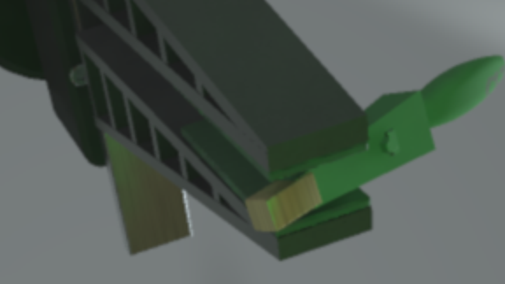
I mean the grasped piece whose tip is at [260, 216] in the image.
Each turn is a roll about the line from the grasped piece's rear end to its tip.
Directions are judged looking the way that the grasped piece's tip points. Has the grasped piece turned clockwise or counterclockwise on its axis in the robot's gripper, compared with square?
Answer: clockwise
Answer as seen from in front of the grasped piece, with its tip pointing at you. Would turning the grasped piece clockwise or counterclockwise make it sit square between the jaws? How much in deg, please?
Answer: 17° clockwise
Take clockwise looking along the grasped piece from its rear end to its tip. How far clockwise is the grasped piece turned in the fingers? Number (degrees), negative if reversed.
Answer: 17
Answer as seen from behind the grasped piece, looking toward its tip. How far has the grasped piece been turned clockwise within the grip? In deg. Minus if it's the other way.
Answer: 17
